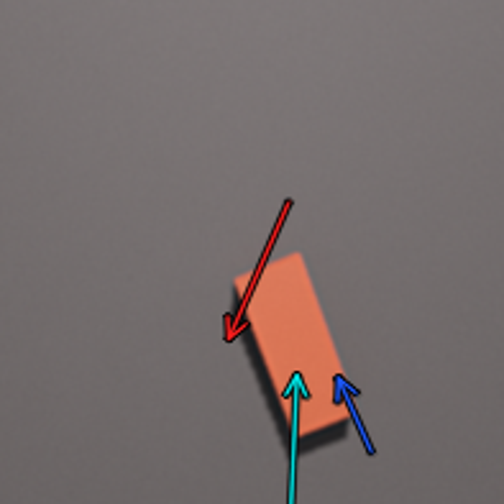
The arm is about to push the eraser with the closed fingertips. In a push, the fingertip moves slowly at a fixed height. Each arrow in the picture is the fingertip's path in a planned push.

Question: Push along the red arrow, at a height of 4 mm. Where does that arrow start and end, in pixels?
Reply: From (288, 202) to (228, 338)

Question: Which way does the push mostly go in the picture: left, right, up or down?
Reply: down

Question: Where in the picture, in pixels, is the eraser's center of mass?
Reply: (295, 345)

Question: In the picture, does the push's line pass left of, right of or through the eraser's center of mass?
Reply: Left of it

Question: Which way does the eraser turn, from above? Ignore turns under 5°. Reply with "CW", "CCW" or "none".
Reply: CCW
